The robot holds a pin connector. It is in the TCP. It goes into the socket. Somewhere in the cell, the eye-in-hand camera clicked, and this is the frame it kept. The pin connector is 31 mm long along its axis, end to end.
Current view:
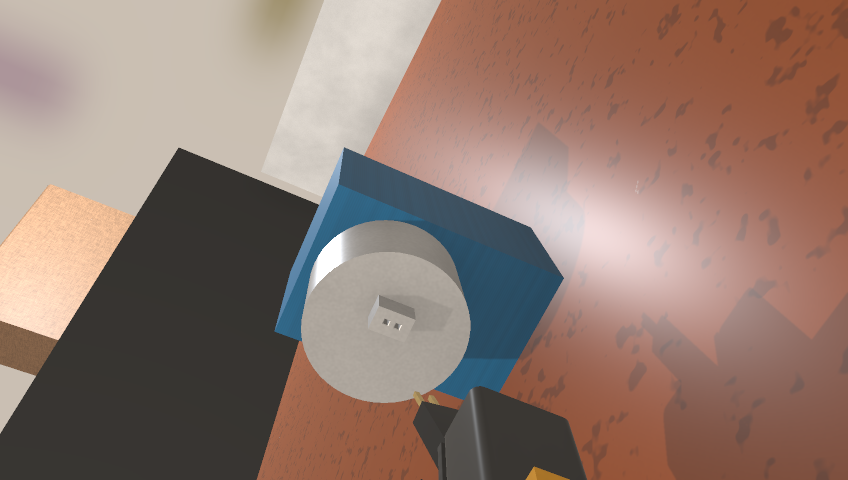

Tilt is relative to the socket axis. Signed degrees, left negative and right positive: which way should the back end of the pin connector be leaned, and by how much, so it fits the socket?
-13°
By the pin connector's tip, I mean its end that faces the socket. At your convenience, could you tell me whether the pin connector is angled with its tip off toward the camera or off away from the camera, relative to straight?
Away
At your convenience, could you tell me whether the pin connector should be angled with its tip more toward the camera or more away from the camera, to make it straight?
Toward
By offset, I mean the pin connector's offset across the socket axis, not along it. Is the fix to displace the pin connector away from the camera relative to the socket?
Yes
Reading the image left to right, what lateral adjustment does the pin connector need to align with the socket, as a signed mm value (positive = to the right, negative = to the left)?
-4.3 mm
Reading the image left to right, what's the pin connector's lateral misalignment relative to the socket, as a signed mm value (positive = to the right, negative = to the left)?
+4.3 mm
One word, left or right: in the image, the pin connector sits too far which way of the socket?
right
